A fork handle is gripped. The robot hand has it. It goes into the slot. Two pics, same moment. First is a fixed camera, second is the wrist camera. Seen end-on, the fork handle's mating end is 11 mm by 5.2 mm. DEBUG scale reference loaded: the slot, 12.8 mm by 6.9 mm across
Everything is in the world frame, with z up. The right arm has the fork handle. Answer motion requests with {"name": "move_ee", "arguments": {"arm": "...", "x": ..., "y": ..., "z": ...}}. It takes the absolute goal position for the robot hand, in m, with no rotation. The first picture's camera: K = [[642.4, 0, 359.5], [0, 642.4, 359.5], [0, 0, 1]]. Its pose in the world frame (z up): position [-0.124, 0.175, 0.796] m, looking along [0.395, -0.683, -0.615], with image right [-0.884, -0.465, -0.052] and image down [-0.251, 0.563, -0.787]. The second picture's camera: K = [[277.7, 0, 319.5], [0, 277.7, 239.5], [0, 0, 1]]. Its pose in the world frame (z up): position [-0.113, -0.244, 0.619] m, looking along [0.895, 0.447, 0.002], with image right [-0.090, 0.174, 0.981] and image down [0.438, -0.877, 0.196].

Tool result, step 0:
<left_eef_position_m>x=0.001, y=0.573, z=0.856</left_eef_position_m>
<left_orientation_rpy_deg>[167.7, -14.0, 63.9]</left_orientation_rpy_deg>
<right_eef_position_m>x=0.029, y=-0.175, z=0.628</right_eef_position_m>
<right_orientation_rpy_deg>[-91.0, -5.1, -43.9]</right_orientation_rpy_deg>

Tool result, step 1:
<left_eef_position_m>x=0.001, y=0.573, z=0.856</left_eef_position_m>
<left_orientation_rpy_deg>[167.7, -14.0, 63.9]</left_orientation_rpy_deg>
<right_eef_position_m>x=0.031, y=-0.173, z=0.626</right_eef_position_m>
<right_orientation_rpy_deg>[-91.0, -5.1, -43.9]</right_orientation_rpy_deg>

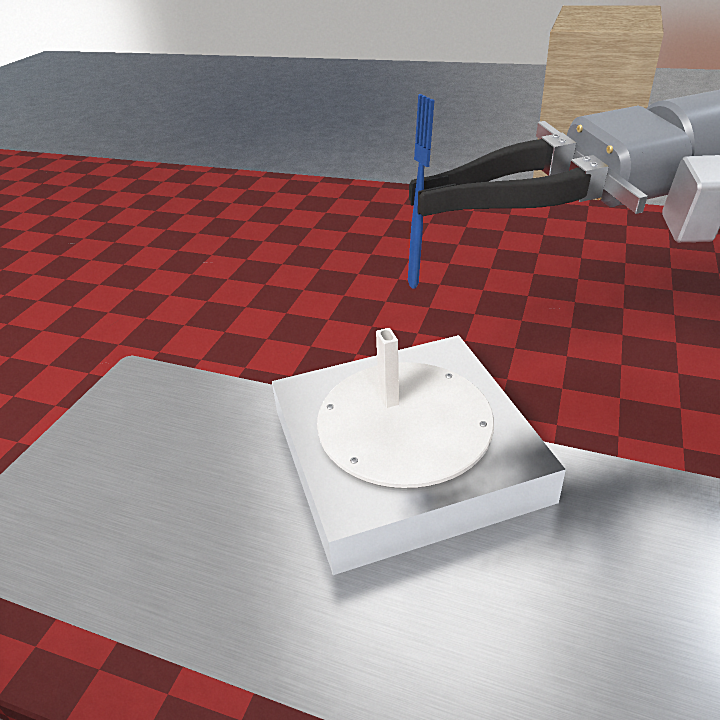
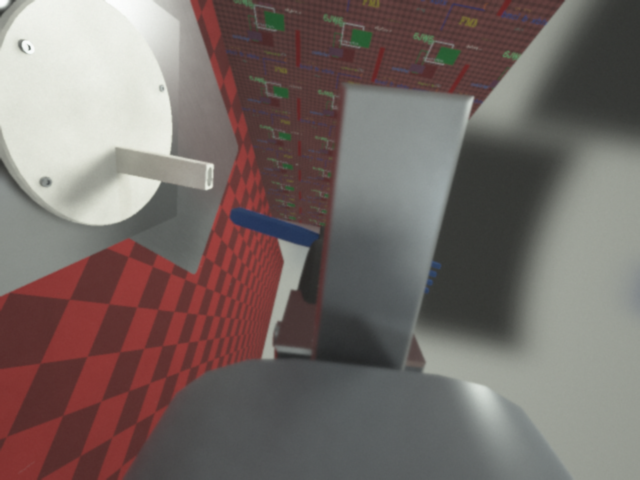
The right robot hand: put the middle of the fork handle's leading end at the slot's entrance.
{"name": "move_ee", "arguments": {"arm": "right", "x": 0.038, "y": -0.146, "z": 0.601}}
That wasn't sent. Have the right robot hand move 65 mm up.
{"name": "move_ee", "arguments": {"arm": "right", "x": 0.031, "y": -0.173, "z": 0.691}}
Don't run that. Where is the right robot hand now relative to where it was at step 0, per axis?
x=0.002, y=0.002, z=-0.002
